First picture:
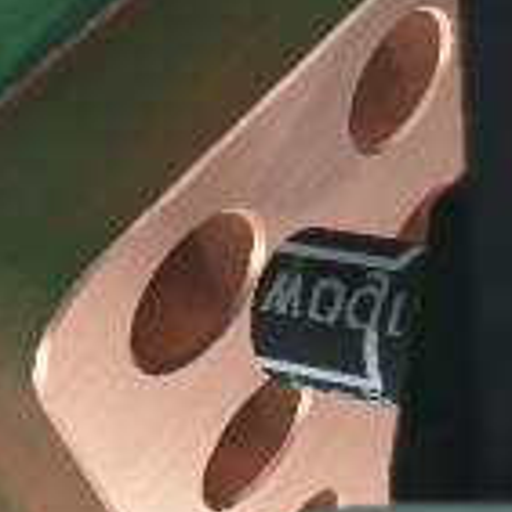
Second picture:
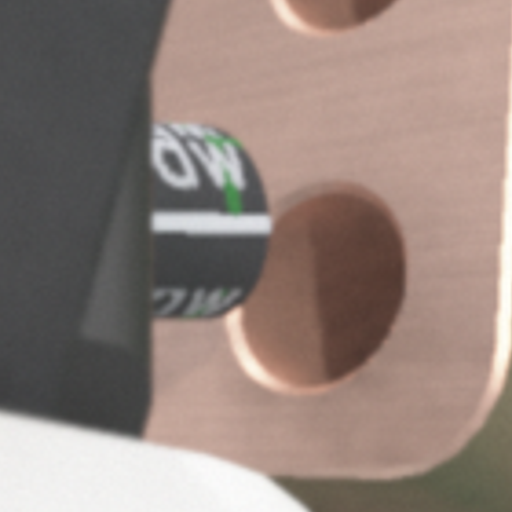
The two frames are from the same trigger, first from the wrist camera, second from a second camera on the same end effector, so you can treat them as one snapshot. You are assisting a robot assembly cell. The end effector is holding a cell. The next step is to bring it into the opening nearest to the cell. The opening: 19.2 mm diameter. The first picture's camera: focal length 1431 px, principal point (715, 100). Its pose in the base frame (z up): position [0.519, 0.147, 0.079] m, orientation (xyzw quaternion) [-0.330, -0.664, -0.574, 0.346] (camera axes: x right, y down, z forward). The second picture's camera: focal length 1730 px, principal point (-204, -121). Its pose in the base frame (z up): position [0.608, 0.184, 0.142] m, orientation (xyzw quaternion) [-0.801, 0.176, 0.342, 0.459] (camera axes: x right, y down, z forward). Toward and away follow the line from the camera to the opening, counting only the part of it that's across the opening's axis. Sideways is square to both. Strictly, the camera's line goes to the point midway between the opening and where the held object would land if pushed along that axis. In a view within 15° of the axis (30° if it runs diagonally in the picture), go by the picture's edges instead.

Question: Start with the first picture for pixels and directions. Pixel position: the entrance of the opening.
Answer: (200, 291)
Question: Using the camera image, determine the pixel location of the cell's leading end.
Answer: (303, 305)
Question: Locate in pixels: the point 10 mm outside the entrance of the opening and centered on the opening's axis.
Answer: (271, 332)
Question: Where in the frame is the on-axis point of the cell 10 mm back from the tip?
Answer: (374, 317)
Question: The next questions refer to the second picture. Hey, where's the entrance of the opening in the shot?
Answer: (313, 284)
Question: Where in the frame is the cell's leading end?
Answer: (206, 221)
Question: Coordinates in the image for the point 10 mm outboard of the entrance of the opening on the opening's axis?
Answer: (243, 247)
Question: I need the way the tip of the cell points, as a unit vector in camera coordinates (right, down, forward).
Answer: [0.89, 0.11, 0.45]
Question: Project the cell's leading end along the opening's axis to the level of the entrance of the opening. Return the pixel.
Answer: (267, 253)
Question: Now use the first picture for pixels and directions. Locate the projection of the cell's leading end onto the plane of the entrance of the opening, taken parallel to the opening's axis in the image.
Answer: (242, 270)
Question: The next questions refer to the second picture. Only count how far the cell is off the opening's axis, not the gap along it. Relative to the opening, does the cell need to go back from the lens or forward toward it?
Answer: Forward toward the lens, 6.9 mm.
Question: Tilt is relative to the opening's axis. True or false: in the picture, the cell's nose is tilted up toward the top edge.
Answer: True
